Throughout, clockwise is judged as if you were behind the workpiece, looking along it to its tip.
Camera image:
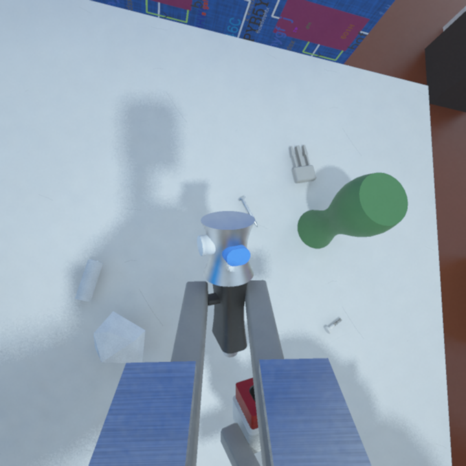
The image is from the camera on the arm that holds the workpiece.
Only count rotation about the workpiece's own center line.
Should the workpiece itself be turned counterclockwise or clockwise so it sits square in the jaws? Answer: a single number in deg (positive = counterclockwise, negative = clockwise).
-20
